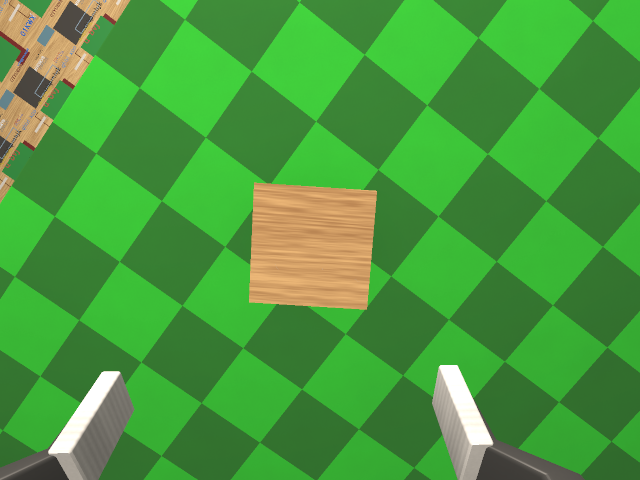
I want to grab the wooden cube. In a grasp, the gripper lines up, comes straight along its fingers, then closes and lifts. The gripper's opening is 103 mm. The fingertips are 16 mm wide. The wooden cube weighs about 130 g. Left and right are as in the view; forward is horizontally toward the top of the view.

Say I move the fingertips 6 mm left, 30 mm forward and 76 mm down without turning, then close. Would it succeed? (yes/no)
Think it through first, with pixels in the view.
Open fingertips: [188, 260] and [379, 256]
Their height above the table: 44 mm
Way in: clear.
The fingers overlap it by 20 mm from their tips.
Width at the pads: 61 mm
Once gripped, the pads press on it about 5° from head-on.
Weight: about 130 g
Center of mass: [312, 240]
The pads can hold that.
Answer: yes
